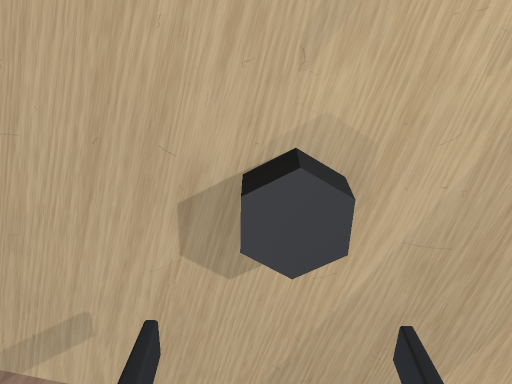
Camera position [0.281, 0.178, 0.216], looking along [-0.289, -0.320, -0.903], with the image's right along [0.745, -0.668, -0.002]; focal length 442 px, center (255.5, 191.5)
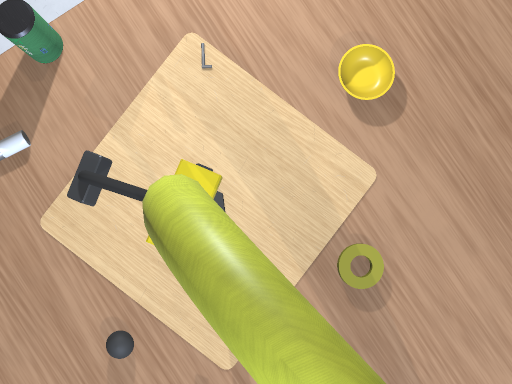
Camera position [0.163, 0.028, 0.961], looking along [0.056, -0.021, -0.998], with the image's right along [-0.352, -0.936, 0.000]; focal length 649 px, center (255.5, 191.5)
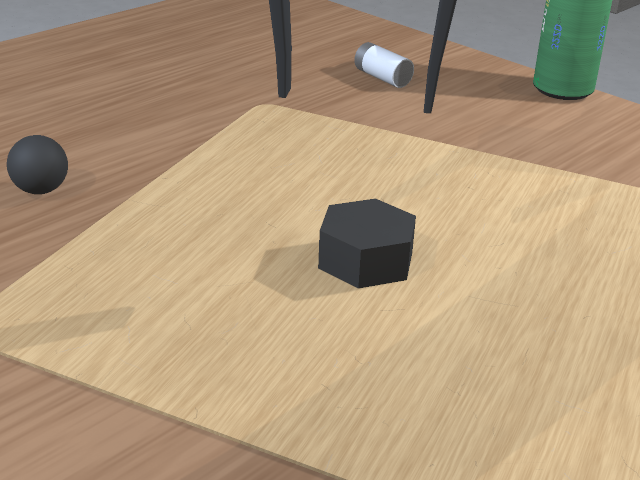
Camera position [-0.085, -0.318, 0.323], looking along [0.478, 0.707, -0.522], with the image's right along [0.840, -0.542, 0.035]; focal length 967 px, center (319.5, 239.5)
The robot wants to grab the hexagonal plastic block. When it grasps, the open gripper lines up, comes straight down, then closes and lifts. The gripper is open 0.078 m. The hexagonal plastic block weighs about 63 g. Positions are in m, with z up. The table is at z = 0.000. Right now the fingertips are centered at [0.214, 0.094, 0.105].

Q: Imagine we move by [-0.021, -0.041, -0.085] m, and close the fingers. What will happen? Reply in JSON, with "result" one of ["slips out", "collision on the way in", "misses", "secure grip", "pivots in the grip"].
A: {"result": "misses"}
